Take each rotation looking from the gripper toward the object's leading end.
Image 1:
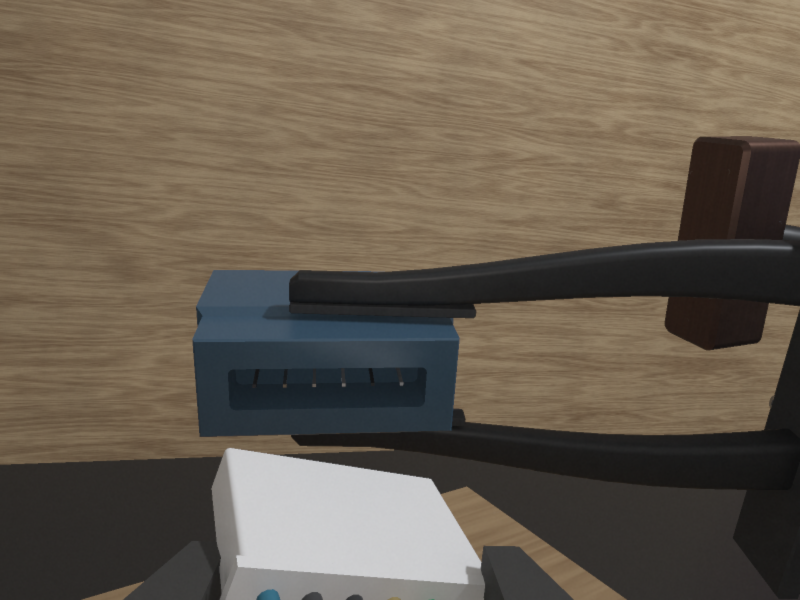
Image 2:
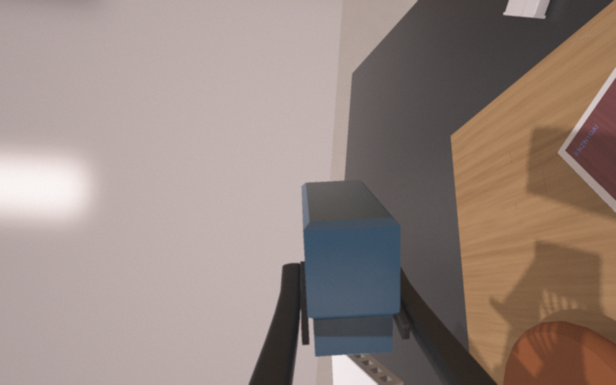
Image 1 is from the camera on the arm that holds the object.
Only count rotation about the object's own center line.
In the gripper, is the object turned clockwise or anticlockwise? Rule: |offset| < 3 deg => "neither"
Clockwise
